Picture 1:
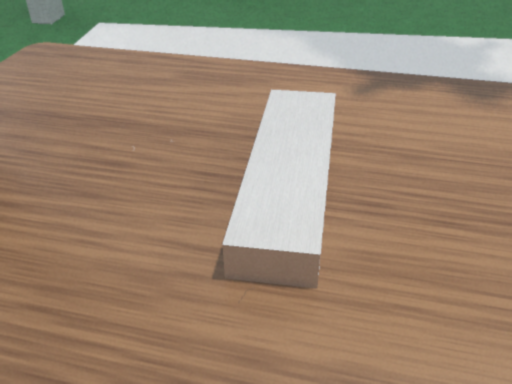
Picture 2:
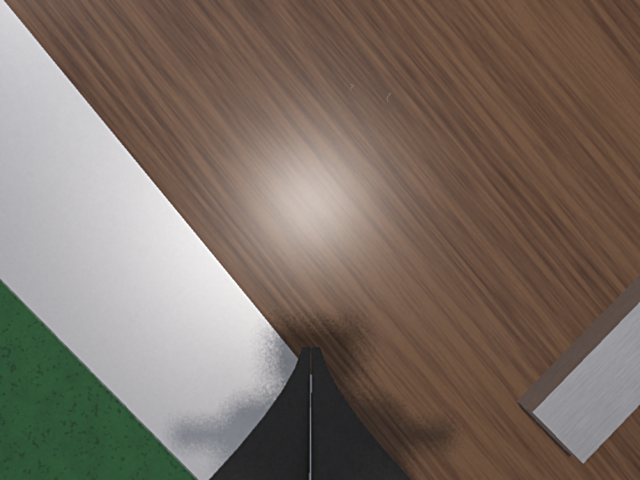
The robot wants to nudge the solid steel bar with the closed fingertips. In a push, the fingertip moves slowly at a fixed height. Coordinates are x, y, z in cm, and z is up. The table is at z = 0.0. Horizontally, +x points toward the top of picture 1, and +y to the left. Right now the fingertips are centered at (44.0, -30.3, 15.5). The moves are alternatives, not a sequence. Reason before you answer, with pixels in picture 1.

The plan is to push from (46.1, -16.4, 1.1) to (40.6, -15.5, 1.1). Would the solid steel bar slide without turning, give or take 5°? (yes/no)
Center of mass: (289, 169)
Path: (313, 75) to (306, 114)
Looking along the push, its line passes 0.4 cm left of the center of mass.
That leaves almost no lever to turn it.
Answer: yes

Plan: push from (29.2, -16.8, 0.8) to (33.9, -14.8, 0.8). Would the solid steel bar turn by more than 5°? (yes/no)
Center of mass: (289, 169)
Path: (359, 255) to (303, 188)
The line of the push goes through the center of mass.
The fingertip meets that side 59° from head-on, so it slides along it, and the force ends up left of the center of mass.
That turns it clockwise.
Answer: yes

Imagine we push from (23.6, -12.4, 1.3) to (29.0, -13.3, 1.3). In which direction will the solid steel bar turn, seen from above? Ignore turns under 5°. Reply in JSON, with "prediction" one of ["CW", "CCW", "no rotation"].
Center of mass: (289, 169)
Path: (251, 365) to (273, 250)
The line of the push goes through the center of mass.
That leaves almost no lever to turn it.
Answer: {"prediction": "no rotation"}
